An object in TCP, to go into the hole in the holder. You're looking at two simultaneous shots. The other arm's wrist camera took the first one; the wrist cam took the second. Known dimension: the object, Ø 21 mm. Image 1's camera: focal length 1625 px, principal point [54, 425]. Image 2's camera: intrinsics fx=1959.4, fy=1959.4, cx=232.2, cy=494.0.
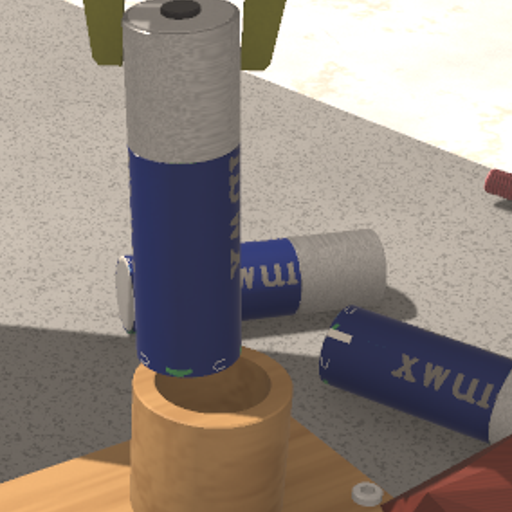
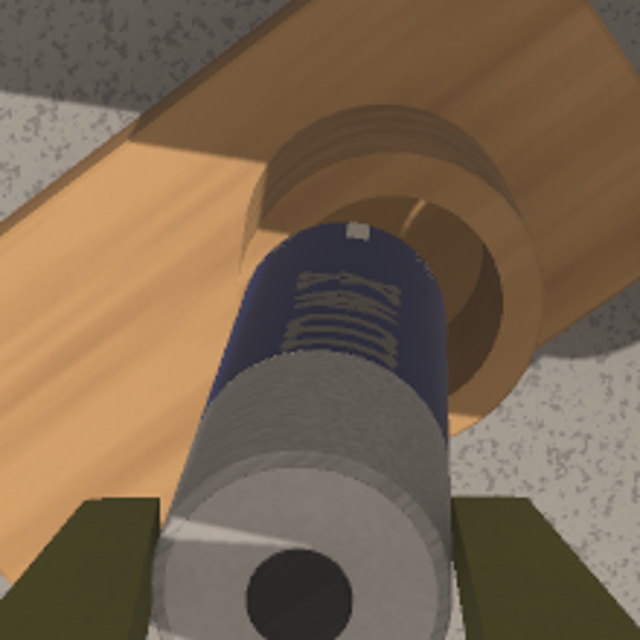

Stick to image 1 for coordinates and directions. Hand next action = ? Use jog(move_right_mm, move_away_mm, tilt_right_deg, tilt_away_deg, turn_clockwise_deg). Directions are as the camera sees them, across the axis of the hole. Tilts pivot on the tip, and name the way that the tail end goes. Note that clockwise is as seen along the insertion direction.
jog(5.1, -0.3, 4, 0, 0)
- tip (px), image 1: [188, 351]
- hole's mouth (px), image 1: [212, 381]
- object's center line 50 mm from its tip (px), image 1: [183, 118]
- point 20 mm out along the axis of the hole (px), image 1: [217, 295]
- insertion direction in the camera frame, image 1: [0.01, 0.83, 0.56]
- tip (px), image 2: [342, 322]
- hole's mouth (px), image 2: [390, 306]
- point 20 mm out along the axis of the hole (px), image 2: [398, 362]
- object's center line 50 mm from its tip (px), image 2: [315, 494]
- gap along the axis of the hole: 6.7 mm
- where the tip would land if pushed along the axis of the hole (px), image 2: [341, 304]
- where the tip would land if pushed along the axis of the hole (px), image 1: [187, 379]
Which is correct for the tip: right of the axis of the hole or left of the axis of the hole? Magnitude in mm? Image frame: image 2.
left, 5.0 mm
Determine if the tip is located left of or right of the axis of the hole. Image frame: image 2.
left
